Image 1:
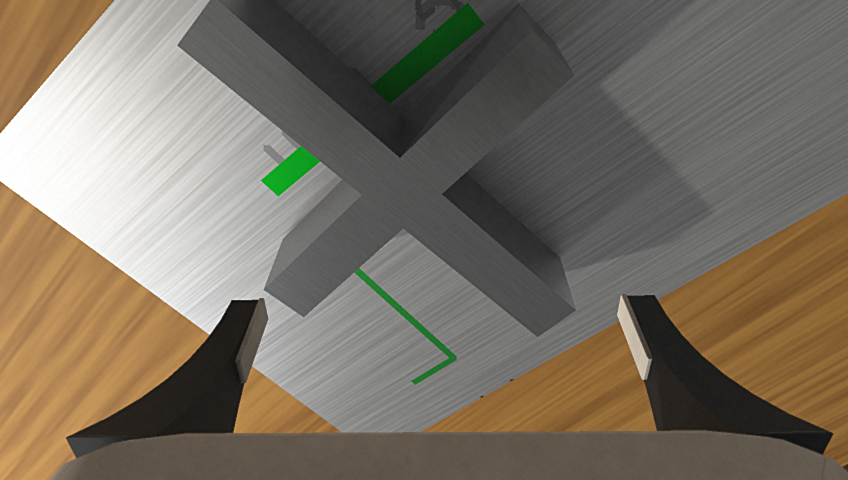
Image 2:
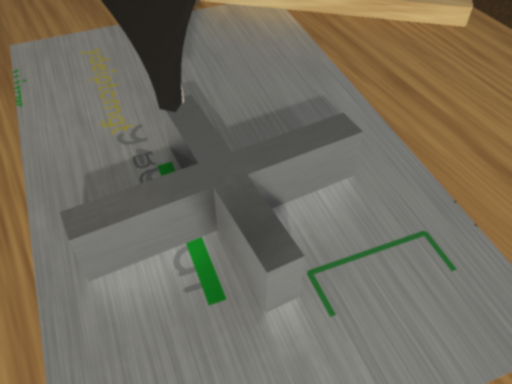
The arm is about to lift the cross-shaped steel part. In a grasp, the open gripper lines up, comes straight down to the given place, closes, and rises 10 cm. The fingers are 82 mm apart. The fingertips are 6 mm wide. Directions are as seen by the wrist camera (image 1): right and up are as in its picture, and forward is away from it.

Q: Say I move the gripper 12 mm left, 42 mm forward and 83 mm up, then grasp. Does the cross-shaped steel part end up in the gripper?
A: No.

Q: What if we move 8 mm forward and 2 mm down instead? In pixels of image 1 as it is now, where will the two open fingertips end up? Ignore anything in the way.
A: [275, 310] and [607, 307]

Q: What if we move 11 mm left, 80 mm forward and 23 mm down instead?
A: [292, 345] and [517, 343]

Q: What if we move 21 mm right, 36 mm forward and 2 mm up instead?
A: [370, 287] and [652, 283]

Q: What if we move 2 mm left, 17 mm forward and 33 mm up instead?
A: [273, 173] and [588, 168]
